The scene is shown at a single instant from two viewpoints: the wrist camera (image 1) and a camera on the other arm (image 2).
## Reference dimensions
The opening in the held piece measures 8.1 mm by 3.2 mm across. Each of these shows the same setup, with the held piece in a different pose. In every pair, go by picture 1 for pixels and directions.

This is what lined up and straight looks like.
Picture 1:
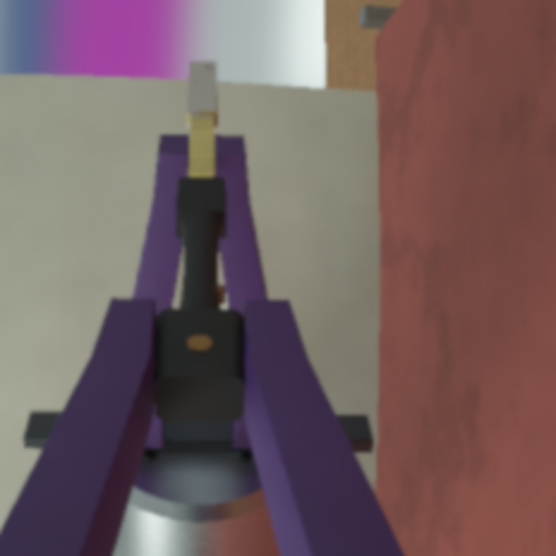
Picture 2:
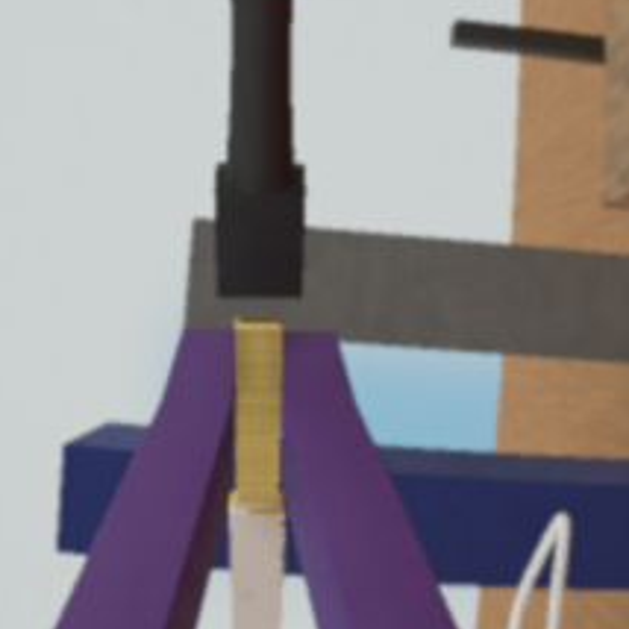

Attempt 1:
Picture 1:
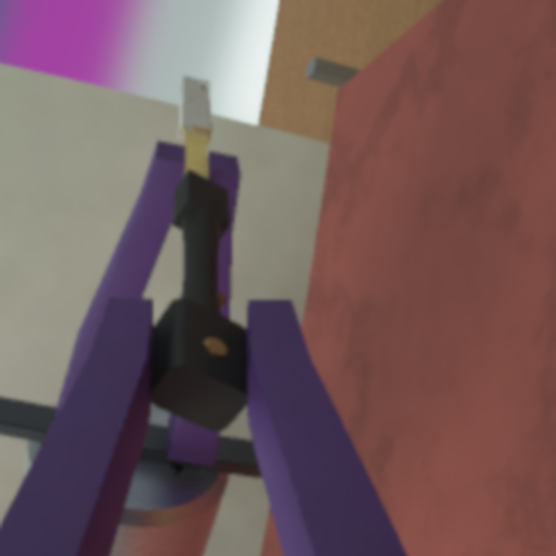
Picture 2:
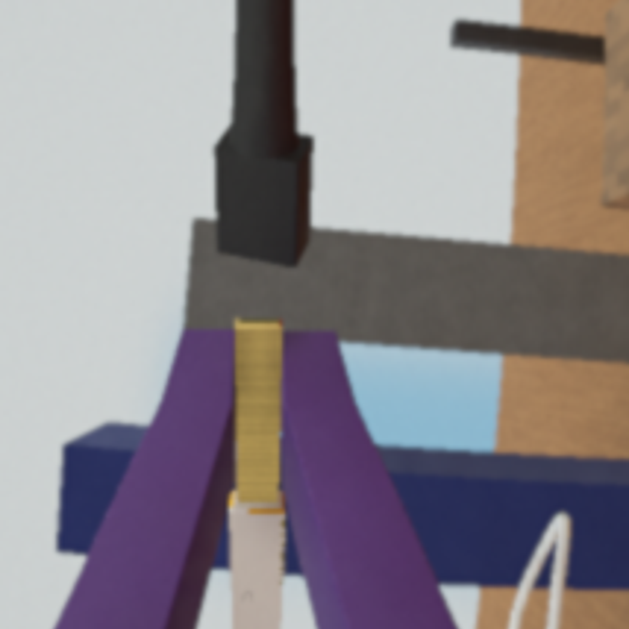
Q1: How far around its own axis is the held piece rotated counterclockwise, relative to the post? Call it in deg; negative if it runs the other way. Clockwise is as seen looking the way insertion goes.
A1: -18
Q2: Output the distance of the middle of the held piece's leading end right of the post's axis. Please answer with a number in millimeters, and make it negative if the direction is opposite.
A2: 1.8
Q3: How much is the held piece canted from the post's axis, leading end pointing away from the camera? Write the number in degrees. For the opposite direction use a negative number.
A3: -2

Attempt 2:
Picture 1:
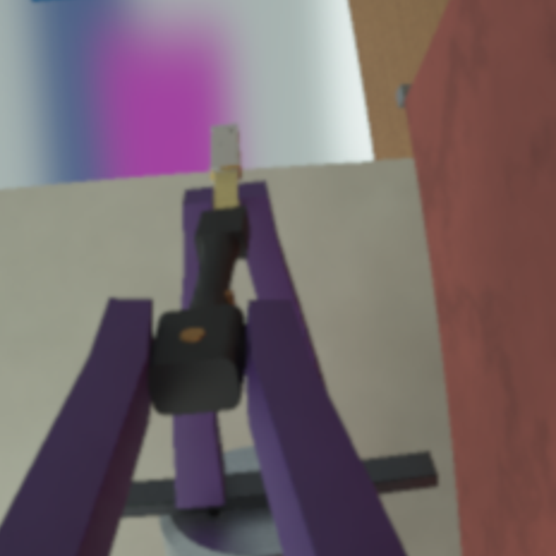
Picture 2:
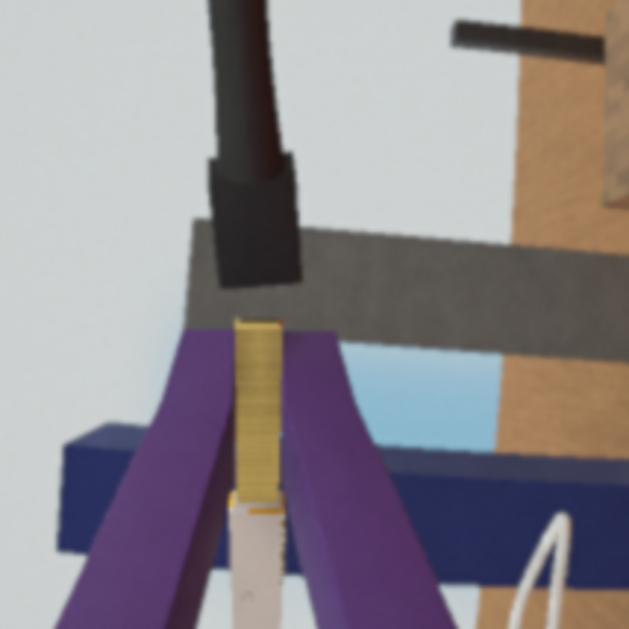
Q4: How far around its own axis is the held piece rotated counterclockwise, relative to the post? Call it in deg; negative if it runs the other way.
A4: 3
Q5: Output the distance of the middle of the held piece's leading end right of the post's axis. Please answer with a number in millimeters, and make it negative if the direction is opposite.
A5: -0.3
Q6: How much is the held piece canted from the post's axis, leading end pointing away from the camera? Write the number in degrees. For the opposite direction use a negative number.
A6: 1

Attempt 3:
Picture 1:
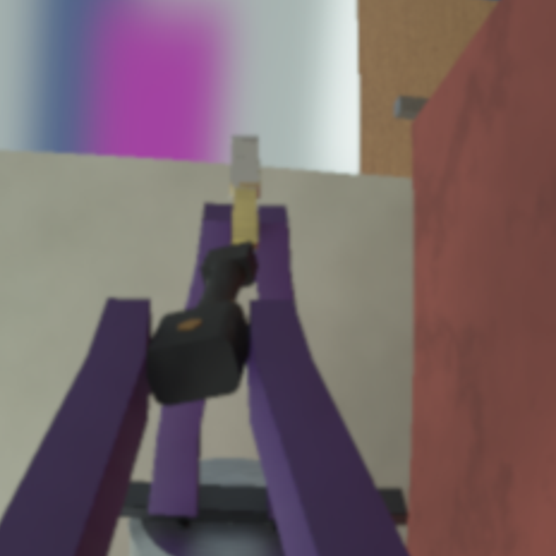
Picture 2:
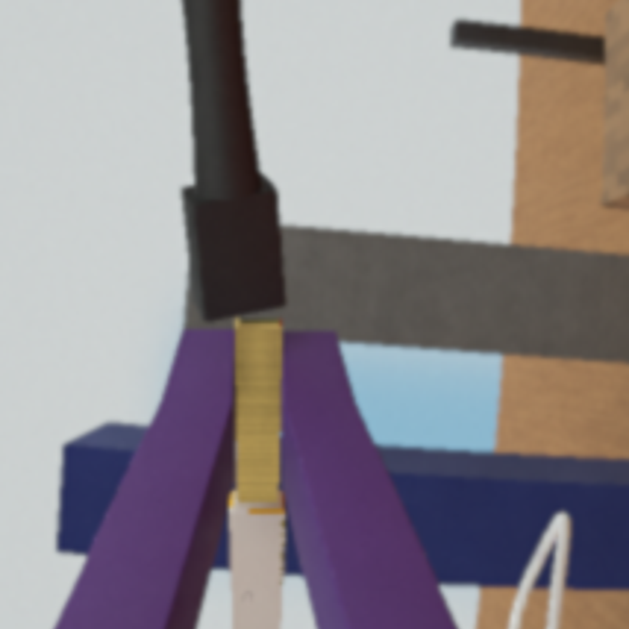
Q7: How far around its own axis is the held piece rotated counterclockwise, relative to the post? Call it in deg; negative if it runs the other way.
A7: 17
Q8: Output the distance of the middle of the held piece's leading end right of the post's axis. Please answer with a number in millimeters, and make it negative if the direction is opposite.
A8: -3.1
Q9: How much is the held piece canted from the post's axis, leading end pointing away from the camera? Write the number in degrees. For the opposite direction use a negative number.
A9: 11

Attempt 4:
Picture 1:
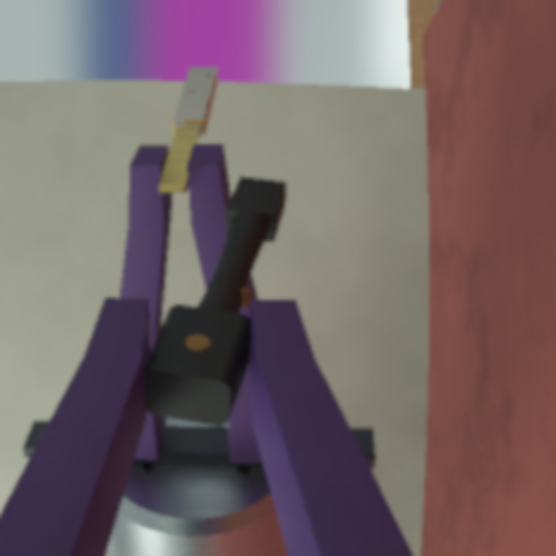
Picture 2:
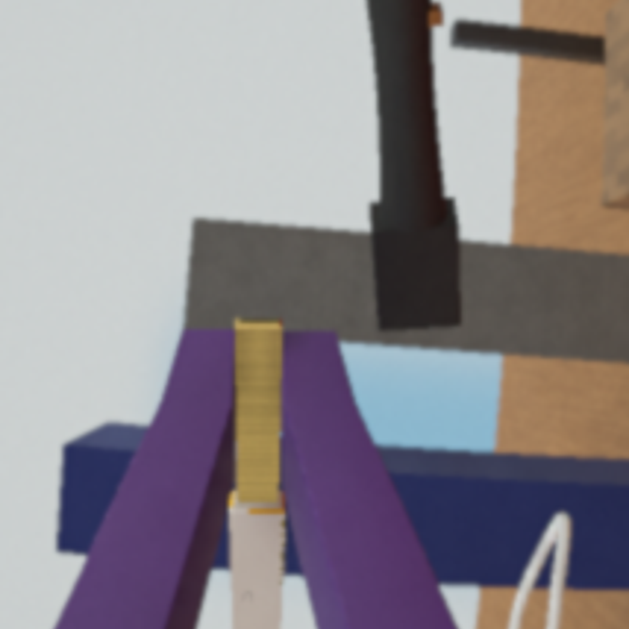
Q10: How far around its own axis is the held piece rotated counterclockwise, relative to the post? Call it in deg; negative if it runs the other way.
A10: -4
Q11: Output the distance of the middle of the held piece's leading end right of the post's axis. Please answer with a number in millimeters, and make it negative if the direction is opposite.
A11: 24.8
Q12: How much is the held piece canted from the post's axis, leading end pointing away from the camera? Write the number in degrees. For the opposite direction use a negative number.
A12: -1
